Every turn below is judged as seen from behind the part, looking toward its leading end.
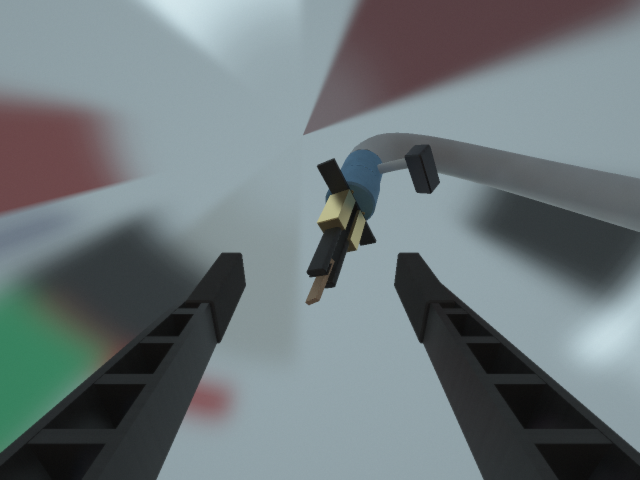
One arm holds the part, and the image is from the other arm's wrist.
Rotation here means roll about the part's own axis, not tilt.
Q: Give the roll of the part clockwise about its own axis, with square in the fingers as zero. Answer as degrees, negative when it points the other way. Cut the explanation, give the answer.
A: +18.1
